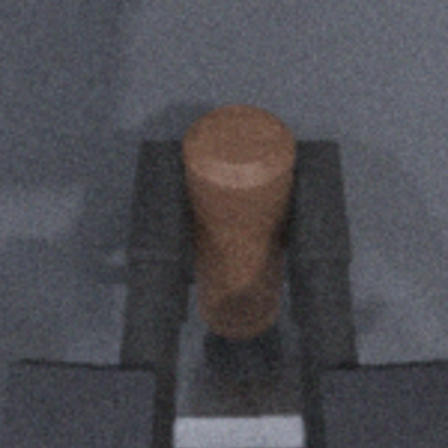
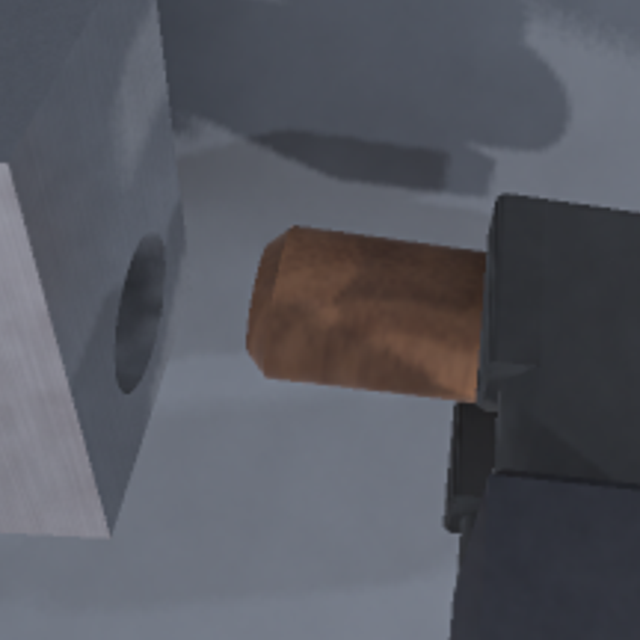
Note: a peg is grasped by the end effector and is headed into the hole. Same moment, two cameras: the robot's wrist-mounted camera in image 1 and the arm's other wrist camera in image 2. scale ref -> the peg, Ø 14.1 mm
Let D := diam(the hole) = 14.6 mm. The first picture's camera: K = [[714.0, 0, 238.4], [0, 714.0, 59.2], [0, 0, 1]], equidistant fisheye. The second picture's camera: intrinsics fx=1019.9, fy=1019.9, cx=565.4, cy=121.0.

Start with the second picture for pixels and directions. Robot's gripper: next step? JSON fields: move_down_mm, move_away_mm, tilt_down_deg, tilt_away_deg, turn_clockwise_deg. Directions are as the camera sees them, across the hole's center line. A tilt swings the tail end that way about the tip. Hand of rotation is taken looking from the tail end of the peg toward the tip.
{"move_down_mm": 2.0, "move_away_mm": -0.9, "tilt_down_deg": -2, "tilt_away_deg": -1, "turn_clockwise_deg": 0}
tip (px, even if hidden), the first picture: (238, 308)
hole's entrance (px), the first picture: (243, 344)
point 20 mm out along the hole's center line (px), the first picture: (239, 288)
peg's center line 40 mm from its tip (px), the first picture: (238, 157)
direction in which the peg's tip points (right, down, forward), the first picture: [0.00, 0.75, 0.66]
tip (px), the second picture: (259, 298)
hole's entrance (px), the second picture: (141, 310)
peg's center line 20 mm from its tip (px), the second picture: (473, 325)
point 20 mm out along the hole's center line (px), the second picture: (366, 328)
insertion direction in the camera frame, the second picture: [-0.99, -0.11, -0.12]
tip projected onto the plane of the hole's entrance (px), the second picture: (148, 288)
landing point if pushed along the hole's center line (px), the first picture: (241, 334)

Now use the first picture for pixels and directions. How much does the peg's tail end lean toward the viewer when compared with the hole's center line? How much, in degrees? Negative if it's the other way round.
1

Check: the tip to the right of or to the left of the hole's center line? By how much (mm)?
left, 0.3 mm
